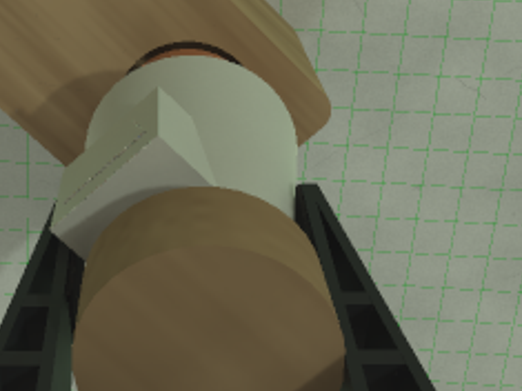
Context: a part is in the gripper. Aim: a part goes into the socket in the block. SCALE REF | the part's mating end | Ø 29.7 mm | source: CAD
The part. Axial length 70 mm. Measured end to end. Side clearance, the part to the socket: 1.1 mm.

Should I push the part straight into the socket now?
Yes. It's lined up and straight, so push it straight in.
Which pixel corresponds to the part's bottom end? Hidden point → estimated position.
[187, 108]
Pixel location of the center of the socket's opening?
[187, 107]
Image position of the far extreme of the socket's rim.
[192, 170]
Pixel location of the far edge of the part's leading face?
[191, 164]
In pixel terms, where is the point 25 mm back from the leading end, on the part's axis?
[192, 170]
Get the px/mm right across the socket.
4.5
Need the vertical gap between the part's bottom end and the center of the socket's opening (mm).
0.1
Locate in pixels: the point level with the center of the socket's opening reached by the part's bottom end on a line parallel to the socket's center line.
[187, 107]
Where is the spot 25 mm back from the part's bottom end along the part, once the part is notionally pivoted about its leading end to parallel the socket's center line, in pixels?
[192, 170]
